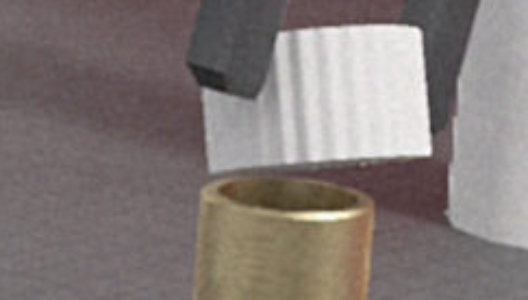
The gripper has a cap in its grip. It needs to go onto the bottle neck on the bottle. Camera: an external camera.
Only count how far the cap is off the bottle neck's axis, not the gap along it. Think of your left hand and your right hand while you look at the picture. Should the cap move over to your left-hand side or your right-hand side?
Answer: It should move over to the left-hand side.
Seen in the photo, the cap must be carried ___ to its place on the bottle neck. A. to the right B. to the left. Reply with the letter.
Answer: B
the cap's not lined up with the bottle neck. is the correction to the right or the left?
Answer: to the left
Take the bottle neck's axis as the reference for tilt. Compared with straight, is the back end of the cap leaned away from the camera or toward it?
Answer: Away from the camera
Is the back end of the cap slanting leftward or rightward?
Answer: It slants leftward.
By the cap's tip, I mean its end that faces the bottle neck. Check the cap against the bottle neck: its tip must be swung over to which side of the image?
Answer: Left
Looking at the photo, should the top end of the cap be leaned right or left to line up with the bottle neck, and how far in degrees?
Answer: Right, 9°
